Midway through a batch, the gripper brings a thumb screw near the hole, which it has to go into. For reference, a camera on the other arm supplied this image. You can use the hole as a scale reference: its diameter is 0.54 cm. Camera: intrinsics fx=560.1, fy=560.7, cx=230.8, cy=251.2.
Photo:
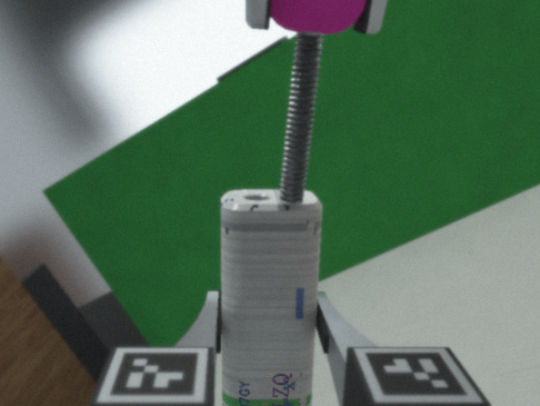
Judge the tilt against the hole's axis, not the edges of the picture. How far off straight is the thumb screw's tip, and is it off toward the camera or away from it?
9°, away from the camera

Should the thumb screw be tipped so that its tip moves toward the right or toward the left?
Its tip should move toward the right.

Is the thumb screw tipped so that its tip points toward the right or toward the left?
Its tip points toward the left.

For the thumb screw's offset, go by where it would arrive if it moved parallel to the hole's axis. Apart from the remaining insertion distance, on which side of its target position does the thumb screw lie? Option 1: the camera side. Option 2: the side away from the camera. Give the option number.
1

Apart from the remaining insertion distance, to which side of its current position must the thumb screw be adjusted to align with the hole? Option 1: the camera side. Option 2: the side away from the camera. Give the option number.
2

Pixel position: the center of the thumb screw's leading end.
(290, 200)

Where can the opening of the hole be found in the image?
(257, 197)

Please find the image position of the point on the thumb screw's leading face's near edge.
(290, 205)

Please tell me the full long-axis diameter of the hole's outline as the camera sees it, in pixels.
26 px

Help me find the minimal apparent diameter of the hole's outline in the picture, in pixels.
6 px

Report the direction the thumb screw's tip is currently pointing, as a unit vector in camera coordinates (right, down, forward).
[-0.05, 0.88, 0.47]

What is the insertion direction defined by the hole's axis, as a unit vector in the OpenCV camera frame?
[0.00, 0.95, 0.32]

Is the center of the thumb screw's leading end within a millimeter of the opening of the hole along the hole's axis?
yes

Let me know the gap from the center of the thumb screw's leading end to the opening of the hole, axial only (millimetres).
0.5 mm

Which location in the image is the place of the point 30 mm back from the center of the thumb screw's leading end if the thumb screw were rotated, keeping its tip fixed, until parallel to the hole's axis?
(296, 38)

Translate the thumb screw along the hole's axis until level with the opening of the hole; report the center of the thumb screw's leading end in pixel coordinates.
(290, 203)
